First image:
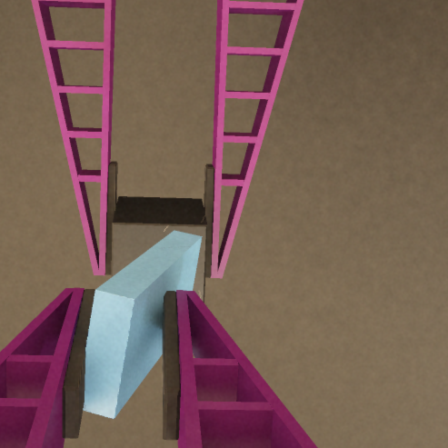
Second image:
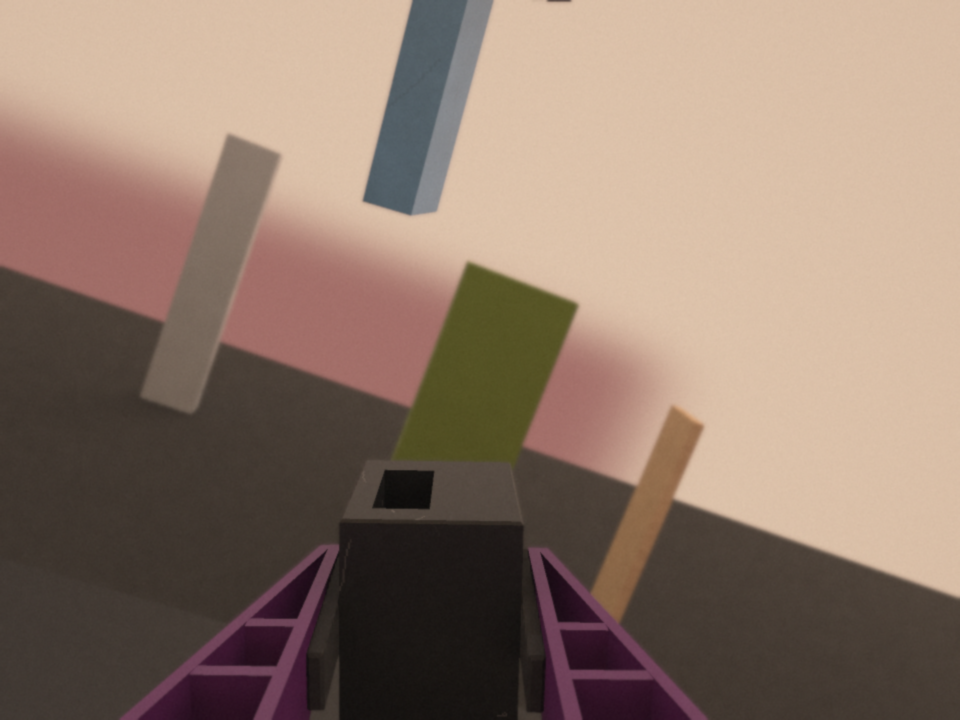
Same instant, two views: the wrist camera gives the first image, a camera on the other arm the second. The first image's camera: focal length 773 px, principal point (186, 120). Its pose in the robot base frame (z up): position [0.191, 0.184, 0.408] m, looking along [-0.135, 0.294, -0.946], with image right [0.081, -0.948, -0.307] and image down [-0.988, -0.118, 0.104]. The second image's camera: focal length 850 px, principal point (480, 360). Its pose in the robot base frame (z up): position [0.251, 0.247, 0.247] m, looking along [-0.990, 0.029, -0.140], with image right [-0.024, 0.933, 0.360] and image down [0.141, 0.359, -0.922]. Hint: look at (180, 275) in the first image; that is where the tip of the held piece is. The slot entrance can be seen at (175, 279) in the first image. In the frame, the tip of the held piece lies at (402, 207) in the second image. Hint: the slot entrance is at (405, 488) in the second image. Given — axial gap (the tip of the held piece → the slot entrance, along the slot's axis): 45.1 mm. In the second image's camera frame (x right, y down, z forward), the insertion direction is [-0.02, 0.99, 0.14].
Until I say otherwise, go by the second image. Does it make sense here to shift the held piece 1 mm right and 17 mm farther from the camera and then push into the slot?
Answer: Not yet. Tilt the held piece's tail end 14 degrees left and 6 degrees farther from the camera, pivoting on its tip. Turn it 7 degrees counterclockwise, as seen from its tail end. Then make that move, and guide it straight in.
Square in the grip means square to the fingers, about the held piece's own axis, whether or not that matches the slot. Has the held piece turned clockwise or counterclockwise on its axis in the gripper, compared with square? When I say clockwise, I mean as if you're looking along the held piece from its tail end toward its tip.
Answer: Clockwise
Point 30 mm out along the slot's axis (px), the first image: (177, 321)
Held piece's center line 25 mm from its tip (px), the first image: (152, 305)
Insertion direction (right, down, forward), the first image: [-0.03, -0.14, 0.99]
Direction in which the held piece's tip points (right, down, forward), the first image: [0.22, -0.04, 0.98]
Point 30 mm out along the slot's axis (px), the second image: (407, 306)
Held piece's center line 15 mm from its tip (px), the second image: (430, 98)
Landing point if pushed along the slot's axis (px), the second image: (399, 522)
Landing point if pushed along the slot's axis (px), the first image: (176, 222)
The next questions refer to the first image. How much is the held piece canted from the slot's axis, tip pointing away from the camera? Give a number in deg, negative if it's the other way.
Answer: +7
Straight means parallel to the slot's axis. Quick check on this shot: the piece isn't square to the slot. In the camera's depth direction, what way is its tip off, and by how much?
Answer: Away from the camera, 7°
